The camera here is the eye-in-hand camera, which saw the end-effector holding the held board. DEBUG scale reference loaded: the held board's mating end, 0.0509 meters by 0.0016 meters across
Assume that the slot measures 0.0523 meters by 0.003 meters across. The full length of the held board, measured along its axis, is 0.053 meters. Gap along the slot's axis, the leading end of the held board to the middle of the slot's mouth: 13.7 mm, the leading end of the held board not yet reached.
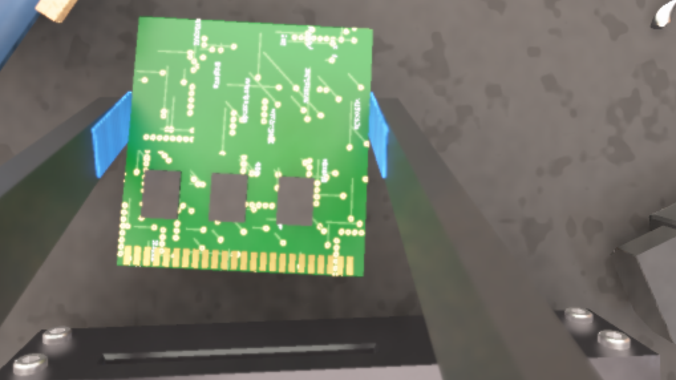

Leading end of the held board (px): (240, 270)
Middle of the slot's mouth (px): (241, 353)
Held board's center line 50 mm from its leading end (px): (256, 34)
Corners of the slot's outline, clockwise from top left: (105, 355), (373, 344), (376, 351), (100, 362)
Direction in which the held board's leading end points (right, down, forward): [-0.05, 0.99, -0.12]
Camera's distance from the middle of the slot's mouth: 12.1 cm
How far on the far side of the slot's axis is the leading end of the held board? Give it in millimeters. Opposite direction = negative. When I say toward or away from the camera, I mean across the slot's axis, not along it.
7.6
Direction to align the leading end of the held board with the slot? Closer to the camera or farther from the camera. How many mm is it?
Closer, 7.6 mm
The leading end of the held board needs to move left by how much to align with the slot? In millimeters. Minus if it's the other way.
0.0
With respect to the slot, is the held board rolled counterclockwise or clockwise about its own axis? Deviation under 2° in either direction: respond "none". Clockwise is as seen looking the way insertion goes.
Clockwise
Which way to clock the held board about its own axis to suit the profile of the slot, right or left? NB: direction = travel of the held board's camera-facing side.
Right
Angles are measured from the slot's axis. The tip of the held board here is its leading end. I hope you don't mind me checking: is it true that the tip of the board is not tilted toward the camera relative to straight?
No
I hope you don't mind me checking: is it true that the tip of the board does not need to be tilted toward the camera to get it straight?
Yes
